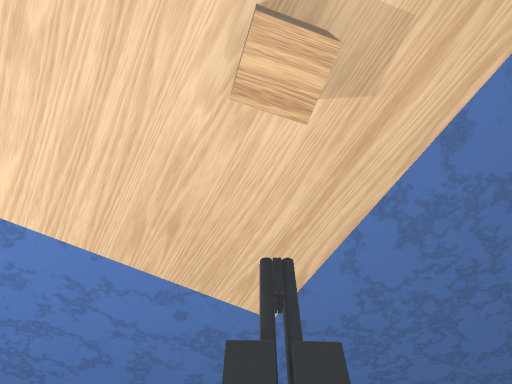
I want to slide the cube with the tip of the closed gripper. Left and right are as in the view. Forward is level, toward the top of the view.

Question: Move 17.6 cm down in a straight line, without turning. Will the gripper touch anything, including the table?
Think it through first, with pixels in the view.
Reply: Path of the gripper's tip: [276, 267] to [267, 122]
Height above the table: 20.6 cm to 2.9 cm
Nothing is in the way.
Answer: No
